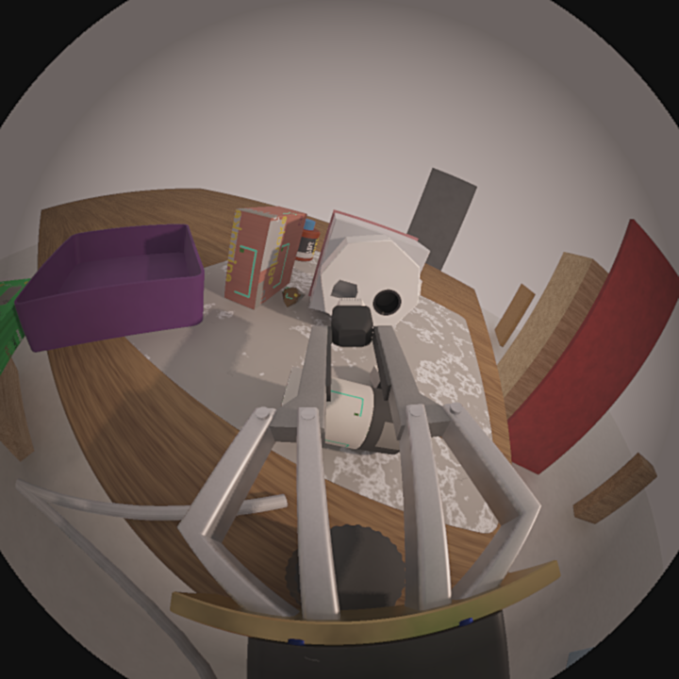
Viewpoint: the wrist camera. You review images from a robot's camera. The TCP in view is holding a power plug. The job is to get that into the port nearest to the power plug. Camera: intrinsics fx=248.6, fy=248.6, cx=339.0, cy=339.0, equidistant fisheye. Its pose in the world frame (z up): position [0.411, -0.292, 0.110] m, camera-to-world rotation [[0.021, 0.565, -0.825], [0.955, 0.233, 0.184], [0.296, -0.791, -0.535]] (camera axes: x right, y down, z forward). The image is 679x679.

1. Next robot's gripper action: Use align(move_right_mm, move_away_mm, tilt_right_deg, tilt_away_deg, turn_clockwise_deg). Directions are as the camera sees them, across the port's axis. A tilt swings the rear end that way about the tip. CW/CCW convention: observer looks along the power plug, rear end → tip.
align(-2.2, 3.8, 2, 1, 17)
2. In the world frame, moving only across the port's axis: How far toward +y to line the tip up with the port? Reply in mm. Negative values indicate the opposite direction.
-0.4
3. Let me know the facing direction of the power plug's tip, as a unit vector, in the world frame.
[-1.00, 0.04, 0.00]
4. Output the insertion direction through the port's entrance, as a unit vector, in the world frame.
[-1.00, 0.00, 0.00]
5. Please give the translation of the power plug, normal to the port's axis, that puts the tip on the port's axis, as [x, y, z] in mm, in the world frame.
[0.0, -0.4, -4.4]
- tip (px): (350, 308)
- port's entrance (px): (345, 290)
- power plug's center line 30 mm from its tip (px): (352, 335)
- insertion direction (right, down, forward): [-0.02, -0.57, 0.82]
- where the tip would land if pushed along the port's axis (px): (347, 285)
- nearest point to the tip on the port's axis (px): (347, 314)
